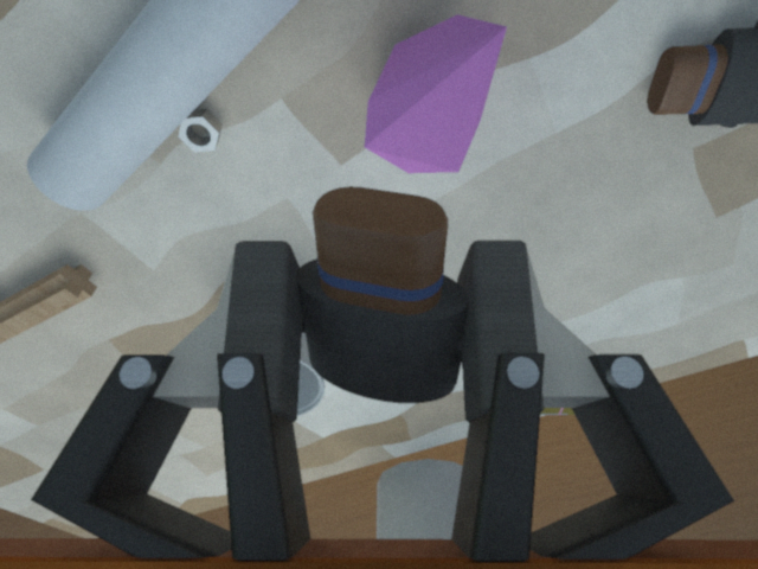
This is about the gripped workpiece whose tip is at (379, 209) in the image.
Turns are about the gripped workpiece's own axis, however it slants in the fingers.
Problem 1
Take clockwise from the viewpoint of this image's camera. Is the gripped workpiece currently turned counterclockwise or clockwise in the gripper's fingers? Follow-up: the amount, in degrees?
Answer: clockwise, 15.9°
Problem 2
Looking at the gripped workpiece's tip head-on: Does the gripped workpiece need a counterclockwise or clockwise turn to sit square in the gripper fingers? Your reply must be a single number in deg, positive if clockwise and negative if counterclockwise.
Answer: -15.9
